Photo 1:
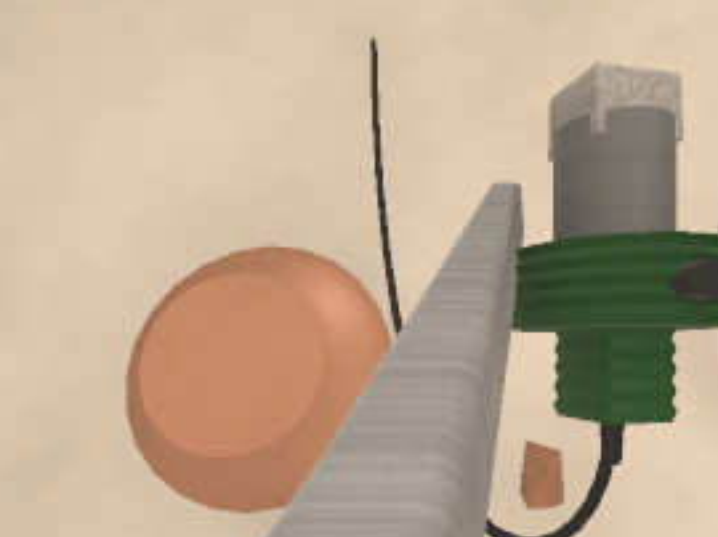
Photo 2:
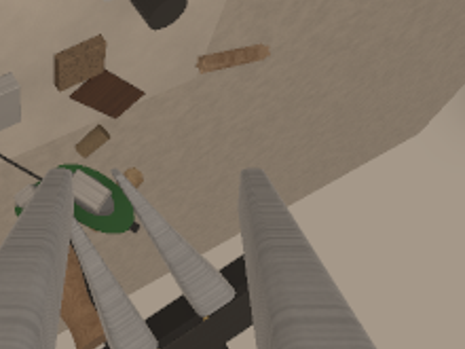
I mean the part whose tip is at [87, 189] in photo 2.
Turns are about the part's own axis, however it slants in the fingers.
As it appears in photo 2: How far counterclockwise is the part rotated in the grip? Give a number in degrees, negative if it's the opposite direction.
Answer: 23.0
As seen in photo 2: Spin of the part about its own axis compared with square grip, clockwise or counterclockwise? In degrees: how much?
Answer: 23.0° counterclockwise
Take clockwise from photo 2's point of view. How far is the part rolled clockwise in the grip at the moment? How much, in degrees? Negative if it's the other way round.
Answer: -23.0
